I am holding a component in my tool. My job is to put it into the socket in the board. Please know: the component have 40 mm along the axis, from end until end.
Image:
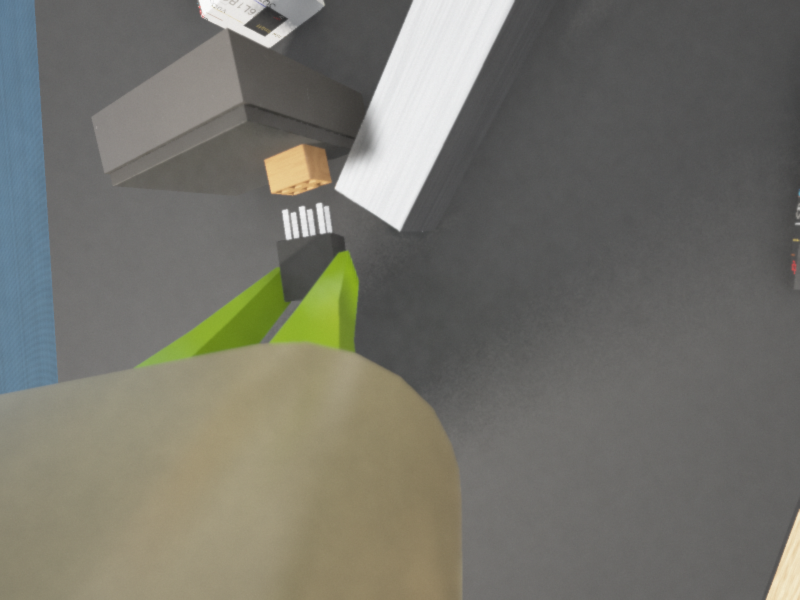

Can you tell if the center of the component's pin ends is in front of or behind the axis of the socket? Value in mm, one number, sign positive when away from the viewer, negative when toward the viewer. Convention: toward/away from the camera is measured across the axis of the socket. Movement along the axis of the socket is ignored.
+0.3

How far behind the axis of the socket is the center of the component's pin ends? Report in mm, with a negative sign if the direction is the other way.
+0.3

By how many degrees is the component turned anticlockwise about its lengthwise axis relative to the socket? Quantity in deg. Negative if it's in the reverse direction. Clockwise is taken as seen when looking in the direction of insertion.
-16

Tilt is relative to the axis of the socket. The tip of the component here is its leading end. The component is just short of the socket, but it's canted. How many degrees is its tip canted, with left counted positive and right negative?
-4°

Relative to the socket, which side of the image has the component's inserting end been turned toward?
Right

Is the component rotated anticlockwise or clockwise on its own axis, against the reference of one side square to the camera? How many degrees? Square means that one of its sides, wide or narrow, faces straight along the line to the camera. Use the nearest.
23 deg anticlockwise
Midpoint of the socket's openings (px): (301, 187)
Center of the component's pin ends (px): (306, 208)
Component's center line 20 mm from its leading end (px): (313, 253)
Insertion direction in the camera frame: [-0.19, -0.98, -0.06]
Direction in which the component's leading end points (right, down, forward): [-0.14, -0.99, -0.01]
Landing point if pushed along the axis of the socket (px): (302, 187)
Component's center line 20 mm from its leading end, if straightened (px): (316, 253)
